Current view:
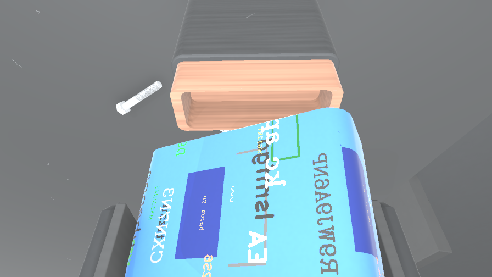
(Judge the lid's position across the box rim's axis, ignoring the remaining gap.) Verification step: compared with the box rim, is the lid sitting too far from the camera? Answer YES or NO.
YES
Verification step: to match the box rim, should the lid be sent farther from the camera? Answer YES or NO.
NO
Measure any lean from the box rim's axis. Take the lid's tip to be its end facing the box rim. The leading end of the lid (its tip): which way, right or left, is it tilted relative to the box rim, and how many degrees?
Right, 4°
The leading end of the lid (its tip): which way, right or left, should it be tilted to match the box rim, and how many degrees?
Left, 4°
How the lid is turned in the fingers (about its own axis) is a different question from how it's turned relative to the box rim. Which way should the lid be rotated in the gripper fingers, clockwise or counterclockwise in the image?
Clockwise
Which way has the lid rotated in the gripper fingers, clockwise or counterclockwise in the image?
Counterclockwise
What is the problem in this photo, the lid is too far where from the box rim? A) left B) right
A
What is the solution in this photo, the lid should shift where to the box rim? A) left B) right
B
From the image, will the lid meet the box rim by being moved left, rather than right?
No
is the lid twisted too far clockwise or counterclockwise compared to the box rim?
counterclockwise
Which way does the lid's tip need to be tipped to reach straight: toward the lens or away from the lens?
Away from the lens, by 11°.
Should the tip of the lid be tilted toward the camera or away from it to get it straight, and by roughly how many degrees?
Away from the camera, 11°
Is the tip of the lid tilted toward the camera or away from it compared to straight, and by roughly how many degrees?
Toward the camera, 11°
